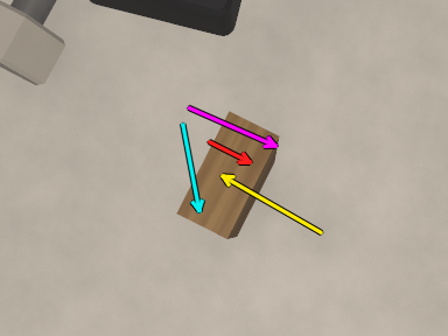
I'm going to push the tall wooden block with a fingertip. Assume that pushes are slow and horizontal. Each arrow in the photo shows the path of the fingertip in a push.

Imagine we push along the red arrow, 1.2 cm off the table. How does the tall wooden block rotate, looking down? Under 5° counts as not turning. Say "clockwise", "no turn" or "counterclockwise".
clockwise
